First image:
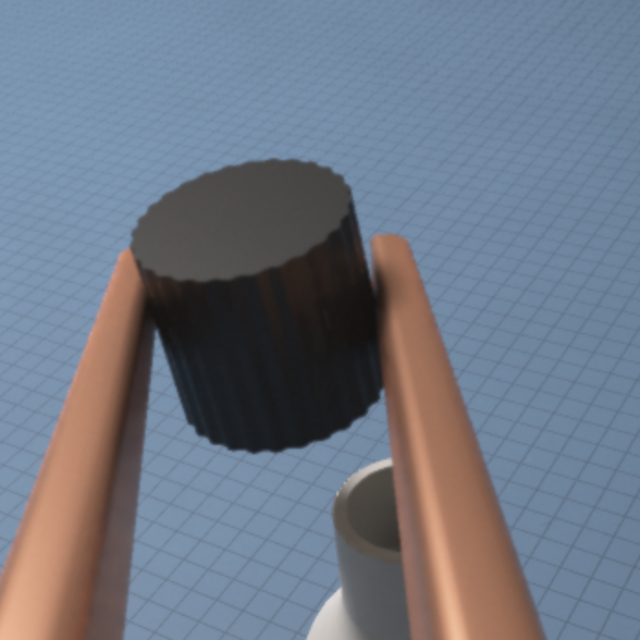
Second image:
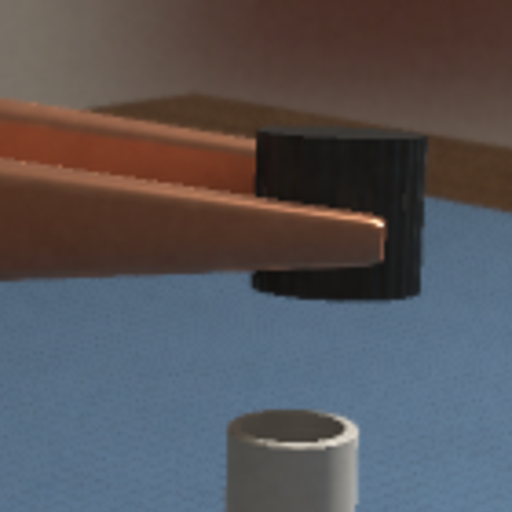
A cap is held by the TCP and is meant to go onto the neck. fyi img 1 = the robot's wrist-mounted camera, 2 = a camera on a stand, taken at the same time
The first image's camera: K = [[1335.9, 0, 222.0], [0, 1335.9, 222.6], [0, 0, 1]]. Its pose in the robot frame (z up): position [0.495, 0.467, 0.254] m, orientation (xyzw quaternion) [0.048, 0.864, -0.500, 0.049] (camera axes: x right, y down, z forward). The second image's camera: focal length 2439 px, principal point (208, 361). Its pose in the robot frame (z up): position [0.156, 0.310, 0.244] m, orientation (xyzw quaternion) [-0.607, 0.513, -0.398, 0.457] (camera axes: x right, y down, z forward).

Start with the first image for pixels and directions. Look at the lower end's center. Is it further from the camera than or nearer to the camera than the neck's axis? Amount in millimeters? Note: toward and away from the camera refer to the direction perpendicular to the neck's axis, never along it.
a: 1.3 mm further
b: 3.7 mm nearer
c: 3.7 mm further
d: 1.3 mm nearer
c
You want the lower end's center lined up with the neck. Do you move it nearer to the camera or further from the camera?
Nearer
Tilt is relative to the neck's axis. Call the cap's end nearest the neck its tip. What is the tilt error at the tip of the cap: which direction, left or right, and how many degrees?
Right, 6.2°
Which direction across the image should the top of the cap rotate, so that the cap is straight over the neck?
Right
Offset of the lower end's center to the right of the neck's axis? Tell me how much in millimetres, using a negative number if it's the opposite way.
-12.8
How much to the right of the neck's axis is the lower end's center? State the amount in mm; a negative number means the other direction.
-12.8
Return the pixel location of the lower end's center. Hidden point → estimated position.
(285, 382)
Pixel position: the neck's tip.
(409, 505)
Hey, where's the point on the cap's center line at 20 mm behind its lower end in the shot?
(245, 236)
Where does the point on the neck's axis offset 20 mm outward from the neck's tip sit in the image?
(398, 369)
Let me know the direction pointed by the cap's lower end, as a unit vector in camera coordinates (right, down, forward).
[0.24, 0.84, 0.49]
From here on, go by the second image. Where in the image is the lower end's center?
(335, 290)
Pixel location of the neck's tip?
(292, 426)
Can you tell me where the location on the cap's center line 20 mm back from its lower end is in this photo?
(341, 151)
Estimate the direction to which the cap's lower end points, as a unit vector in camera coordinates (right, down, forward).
[-0.03, 0.99, 0.16]
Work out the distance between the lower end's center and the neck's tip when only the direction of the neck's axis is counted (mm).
17.1 mm
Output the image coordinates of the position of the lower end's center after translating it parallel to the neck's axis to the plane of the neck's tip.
(332, 403)
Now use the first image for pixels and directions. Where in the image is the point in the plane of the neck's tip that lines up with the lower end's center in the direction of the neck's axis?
(300, 494)
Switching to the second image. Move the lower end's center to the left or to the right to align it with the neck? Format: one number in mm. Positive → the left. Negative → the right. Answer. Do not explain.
5.6
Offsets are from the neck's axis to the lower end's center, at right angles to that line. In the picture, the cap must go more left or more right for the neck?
More left
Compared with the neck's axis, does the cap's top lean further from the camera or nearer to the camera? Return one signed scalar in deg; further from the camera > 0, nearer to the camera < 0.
6.1
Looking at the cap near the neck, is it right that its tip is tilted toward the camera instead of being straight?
Yes
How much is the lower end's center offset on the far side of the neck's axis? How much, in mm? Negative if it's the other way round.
12.1
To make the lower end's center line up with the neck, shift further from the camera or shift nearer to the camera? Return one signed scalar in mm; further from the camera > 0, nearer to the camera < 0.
-12.1
